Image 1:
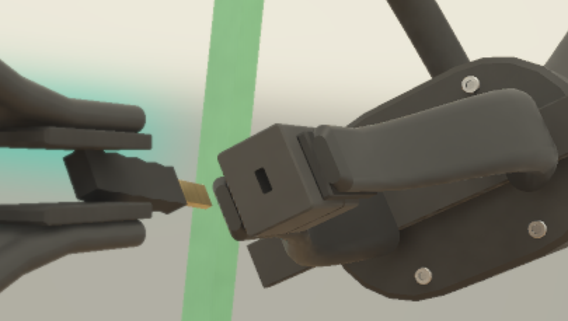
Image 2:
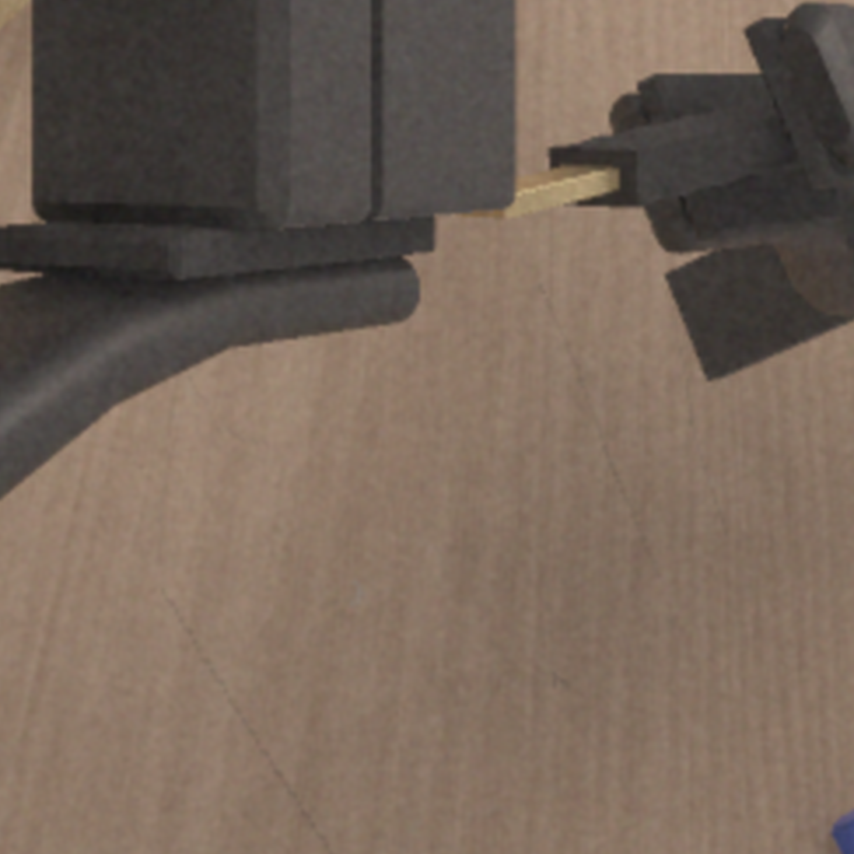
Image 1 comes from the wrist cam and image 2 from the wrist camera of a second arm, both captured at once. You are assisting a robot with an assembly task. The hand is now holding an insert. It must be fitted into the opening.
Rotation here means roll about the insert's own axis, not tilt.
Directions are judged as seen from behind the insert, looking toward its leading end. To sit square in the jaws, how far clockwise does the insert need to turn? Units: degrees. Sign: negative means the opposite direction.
25
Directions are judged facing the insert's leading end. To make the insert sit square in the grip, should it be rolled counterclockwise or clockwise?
Counterclockwise
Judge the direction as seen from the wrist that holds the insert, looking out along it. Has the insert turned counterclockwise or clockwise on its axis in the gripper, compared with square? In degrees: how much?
Counterclockwise, 25 deg
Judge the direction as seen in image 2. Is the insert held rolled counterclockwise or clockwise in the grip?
Clockwise
